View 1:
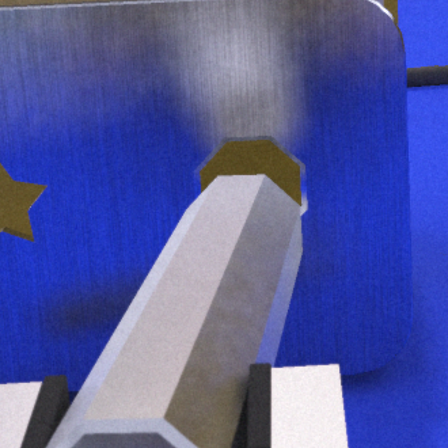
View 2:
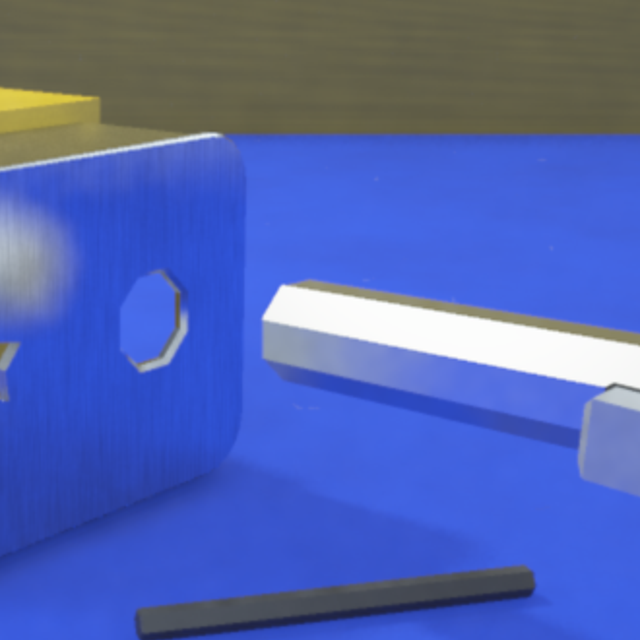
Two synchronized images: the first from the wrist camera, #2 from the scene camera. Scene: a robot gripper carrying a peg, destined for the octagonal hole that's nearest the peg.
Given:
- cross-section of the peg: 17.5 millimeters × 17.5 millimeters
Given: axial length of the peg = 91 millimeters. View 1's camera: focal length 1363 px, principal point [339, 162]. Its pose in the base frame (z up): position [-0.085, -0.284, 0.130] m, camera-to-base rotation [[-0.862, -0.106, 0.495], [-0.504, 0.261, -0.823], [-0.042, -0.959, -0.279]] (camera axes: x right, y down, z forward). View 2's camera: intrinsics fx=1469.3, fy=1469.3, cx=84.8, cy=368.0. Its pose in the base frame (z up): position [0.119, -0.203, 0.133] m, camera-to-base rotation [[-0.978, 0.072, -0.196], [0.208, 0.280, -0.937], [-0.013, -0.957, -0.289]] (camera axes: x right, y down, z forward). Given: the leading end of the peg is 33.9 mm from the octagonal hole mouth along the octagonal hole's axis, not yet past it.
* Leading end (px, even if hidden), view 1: [245, 228]
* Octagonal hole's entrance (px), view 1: [250, 190]
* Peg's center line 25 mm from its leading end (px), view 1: [224, 280]
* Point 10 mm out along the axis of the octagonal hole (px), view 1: [250, 207]
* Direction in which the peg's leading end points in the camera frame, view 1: [0.05, -0.23, 0.97]
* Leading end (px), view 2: [292, 329]
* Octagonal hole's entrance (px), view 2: [154, 319]
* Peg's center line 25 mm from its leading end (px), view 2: [402, 351]
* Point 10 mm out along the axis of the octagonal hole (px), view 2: [192, 328]
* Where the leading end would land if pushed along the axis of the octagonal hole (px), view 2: [154, 298]
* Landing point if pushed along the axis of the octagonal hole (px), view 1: [248, 167]
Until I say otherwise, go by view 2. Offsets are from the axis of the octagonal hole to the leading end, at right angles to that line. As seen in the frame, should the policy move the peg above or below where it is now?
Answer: Below
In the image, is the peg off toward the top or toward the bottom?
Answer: Top
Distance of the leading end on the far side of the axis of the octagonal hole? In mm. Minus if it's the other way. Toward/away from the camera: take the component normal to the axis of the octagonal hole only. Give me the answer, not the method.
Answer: -2
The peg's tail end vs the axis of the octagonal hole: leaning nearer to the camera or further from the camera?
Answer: Nearer
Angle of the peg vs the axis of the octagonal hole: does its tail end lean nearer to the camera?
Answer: Yes
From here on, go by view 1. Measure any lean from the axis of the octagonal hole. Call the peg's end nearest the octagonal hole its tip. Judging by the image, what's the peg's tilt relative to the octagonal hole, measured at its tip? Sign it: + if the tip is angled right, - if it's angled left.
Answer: 6°
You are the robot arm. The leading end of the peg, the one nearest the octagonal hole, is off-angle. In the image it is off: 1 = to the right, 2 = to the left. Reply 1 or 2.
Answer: 1
